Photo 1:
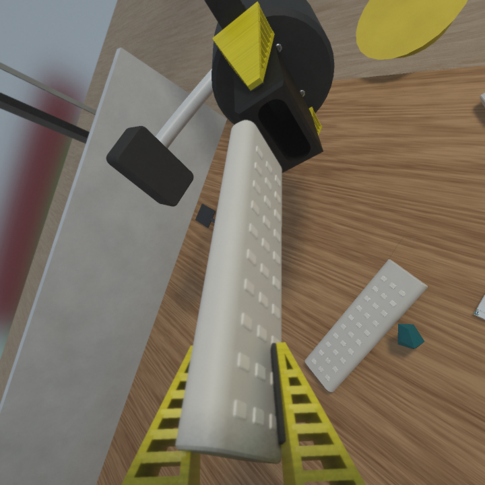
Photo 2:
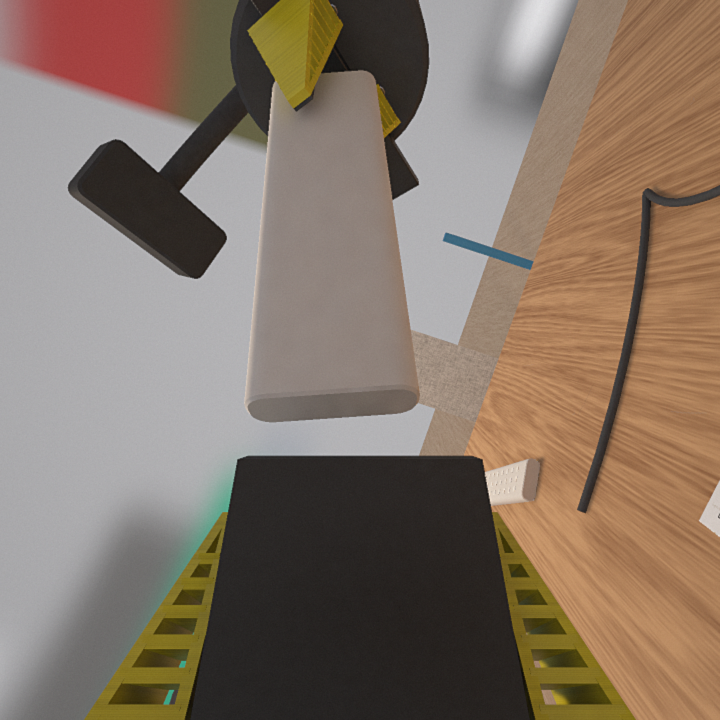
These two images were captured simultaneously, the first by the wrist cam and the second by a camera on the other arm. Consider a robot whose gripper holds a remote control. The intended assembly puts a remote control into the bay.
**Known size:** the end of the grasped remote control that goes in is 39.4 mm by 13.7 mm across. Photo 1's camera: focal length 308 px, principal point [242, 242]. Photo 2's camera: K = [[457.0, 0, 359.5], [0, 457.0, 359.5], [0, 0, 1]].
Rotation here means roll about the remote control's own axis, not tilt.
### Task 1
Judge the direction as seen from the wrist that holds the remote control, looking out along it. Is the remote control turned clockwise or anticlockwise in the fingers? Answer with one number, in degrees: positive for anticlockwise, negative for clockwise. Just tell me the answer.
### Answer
31.4

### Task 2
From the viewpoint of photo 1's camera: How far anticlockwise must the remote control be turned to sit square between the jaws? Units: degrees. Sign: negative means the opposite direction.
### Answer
-31.4

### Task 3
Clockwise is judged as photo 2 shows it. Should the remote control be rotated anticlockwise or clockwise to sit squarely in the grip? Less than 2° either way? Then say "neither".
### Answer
Anticlockwise

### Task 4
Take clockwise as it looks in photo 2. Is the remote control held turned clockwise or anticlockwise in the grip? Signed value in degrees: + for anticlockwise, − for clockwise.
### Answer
-31.4
